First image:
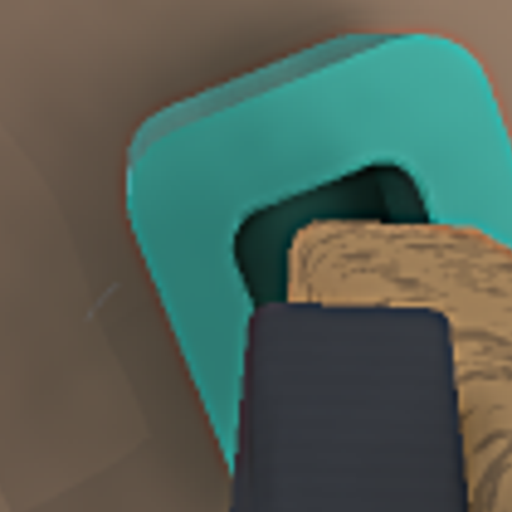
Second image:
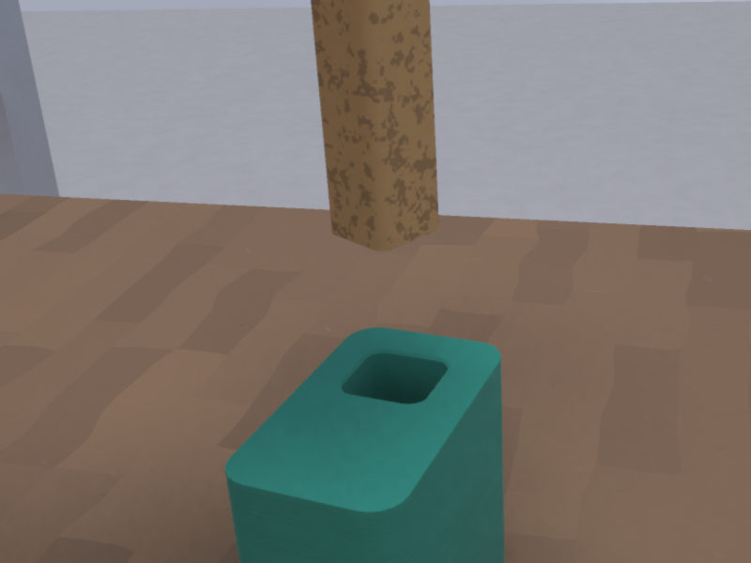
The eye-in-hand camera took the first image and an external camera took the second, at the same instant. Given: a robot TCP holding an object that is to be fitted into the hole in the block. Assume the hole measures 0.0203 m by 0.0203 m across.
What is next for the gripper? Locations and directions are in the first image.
Turn the object 24° counterclockwise, as seen from its rear end. Then guide it straight in.
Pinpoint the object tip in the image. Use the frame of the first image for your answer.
(388, 326)
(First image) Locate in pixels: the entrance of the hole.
(348, 280)
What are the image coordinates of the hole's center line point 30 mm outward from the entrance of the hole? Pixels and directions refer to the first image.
(381, 318)
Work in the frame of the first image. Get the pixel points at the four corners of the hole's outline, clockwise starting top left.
(221, 226), (405, 150), (473, 333), (292, 405)
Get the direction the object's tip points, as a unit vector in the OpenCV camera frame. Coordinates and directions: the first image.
[-0.02, -0.25, 0.97]
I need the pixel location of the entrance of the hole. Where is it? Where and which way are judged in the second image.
(395, 375)
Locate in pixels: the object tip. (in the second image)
(385, 229)
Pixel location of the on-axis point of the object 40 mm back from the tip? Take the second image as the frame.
(372, 40)
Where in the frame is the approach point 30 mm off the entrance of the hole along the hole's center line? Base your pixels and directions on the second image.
(386, 253)
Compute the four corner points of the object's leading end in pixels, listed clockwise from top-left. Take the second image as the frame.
(326, 231), (388, 207), (444, 227), (382, 253)
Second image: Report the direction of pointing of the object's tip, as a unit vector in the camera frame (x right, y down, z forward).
[0.06, 0.90, 0.43]
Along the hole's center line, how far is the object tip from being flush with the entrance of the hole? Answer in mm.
35.6 mm
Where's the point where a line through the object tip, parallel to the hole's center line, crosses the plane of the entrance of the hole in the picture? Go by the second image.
(395, 375)
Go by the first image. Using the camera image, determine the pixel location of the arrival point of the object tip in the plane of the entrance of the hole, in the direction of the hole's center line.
(347, 279)
